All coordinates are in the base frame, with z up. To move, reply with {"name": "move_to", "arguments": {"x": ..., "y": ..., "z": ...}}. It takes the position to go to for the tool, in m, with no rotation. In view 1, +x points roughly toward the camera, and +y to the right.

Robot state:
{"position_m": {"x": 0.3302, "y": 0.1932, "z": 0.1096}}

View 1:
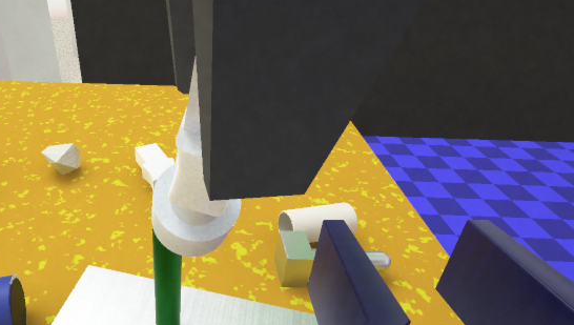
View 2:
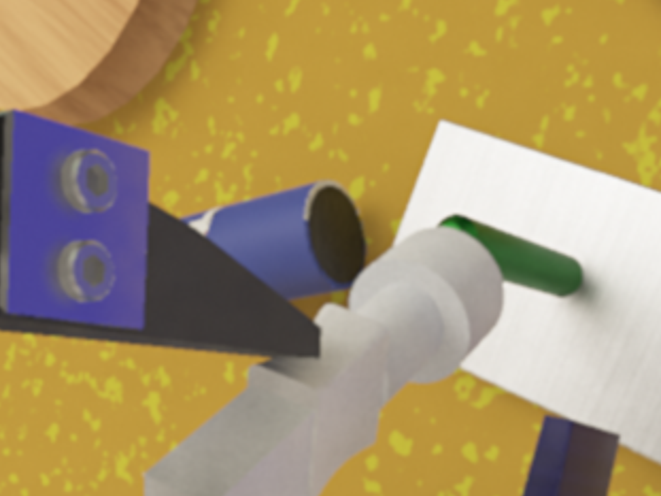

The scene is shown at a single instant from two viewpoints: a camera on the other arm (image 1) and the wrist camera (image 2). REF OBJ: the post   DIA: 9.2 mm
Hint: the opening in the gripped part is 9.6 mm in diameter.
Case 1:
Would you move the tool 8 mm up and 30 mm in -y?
{"name": "move_to", "arguments": {"x": 0.3302, "y": 0.1632, "z": 0.1176}}

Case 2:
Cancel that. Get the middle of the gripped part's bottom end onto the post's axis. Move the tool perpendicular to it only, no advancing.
{"name": "move_to", "arguments": {"x": 0.3209, "y": 0.1872, "z": 0.1096}}
